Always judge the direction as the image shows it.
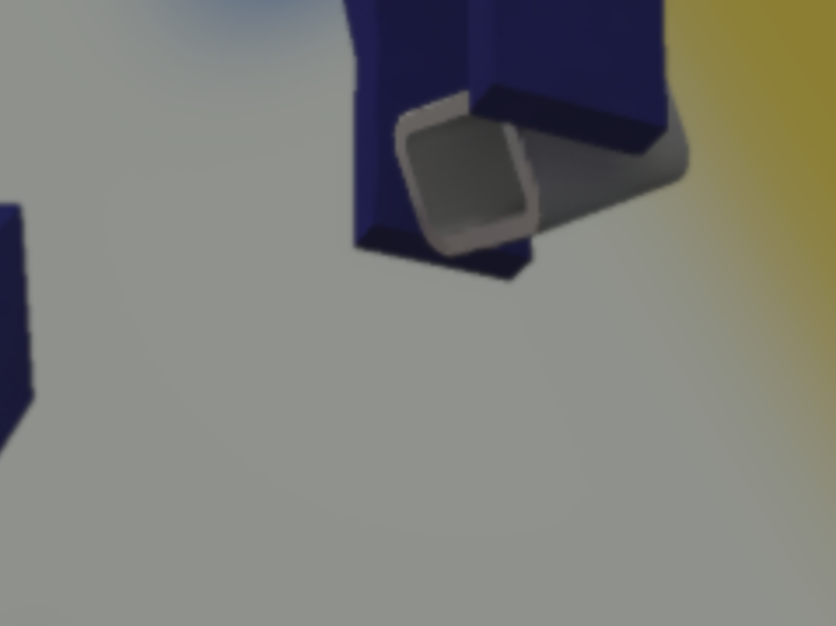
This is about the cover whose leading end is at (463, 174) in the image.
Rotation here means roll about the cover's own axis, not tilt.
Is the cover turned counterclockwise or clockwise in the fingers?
Clockwise
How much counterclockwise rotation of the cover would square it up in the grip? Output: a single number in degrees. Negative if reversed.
19
